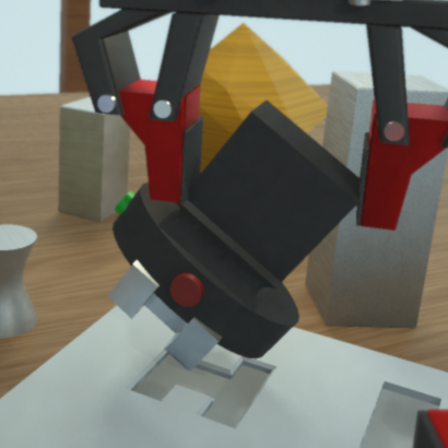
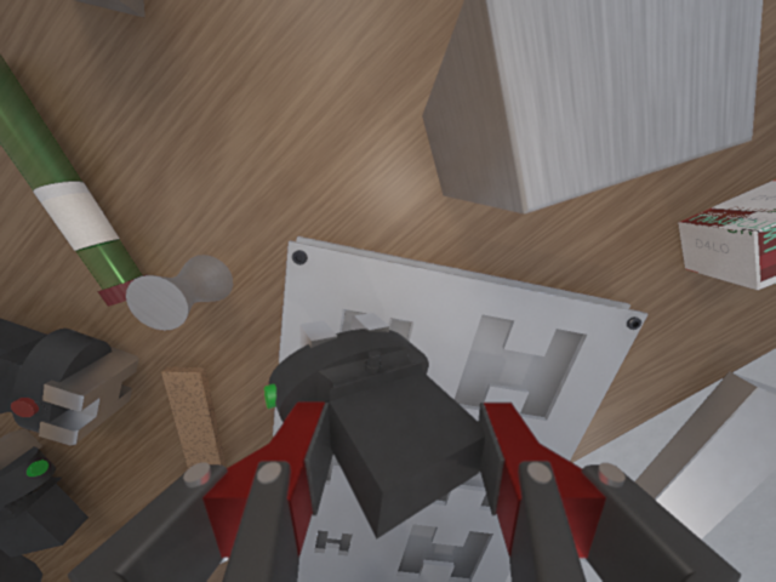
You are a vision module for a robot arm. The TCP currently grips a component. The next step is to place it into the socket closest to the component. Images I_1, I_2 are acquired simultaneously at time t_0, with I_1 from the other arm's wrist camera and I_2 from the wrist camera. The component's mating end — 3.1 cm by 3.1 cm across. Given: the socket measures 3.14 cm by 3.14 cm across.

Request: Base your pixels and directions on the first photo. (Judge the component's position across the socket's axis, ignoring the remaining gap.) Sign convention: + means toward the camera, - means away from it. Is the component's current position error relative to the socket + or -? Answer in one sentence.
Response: The error is -.
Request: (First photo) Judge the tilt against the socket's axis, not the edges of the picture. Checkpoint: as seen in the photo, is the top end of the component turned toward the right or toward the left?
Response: right
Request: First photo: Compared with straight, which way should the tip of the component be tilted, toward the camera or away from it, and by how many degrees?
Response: Toward the camera, 12°
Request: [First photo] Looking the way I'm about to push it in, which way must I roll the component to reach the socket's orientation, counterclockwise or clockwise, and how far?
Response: Clockwise, 5°.
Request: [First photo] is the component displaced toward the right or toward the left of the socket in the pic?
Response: toward the left
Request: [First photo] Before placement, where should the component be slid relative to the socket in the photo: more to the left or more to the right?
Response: It should be slid more to the right.
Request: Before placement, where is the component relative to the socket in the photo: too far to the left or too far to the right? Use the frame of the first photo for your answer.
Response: It's too far to the left.
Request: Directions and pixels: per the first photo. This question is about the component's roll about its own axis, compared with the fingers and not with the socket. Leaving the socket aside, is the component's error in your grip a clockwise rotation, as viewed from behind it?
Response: Yes
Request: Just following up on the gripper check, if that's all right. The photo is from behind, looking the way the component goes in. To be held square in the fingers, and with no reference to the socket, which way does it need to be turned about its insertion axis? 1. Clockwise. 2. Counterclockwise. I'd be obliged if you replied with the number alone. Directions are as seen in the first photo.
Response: 2
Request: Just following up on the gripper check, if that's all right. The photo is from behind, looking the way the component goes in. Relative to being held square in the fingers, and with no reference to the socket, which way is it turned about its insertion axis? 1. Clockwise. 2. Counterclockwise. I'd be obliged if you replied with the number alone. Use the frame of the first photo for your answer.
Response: 1
